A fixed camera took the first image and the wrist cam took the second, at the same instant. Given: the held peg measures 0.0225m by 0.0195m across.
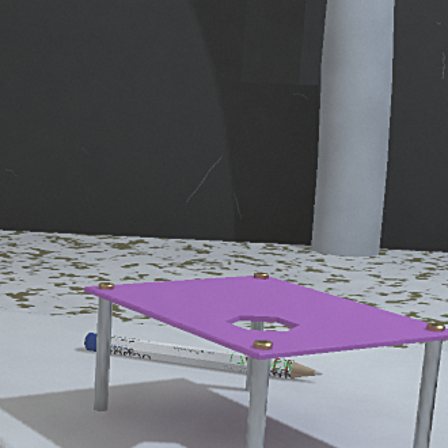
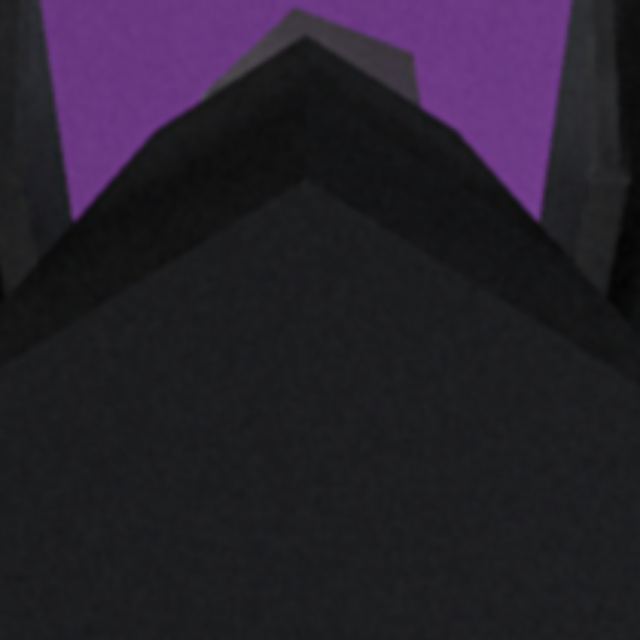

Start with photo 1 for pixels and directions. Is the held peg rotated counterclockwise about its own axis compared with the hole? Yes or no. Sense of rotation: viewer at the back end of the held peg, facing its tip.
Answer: No
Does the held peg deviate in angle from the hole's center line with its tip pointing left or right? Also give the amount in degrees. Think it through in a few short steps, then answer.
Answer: Tip at (279, 83)
10 mm back along its center line: (282, 47)
If it were straight, that would be at (282, 47)
The difference has a component of 0.0 px left
At about 3.52 px/mm, that's 0.0 / 3.52 = 0.0 mm
Its back end leans asin(0.0 / 10) = 0° that way
Final answer: 0 deg
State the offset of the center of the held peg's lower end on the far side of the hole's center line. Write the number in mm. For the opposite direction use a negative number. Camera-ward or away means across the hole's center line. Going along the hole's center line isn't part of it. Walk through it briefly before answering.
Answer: Tip at (279, 83), hole at (262, 323)
Gap along the axis ≈ 71.4 mm
Pushed straight in, it lands at (259, 323)
Its miss has a component of 0.6 px towards the camera
Scale that way ≈ 0.7 px/mm
Offset = 0.6 / 0.7 = 0.9 mm
Final answer: -0.9
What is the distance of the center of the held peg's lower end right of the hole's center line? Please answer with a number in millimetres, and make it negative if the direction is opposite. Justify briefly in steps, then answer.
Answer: Tip at (279, 83), hole at (262, 323)
Gap along the axis ≈ 71.4 mm
Pushed straight in, it lands at (259, 323)
Its miss has a component of 2.6 px left
Scale that way ≈ 3.31 px/mm
Offset = 2.6 / 3.31 = 0.8 mm
Final answer: -0.8
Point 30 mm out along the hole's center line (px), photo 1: (270, 225)
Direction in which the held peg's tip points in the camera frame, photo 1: [-0.04, 0.97, 0.26]
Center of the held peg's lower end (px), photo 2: (305, 221)
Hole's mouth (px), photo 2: (317, 140)
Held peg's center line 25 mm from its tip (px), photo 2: (305, 266)
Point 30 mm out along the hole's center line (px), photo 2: (319, 165)
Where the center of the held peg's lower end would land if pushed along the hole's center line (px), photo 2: (305, 144)
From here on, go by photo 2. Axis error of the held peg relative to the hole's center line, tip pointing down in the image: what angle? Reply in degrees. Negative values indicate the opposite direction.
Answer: 0
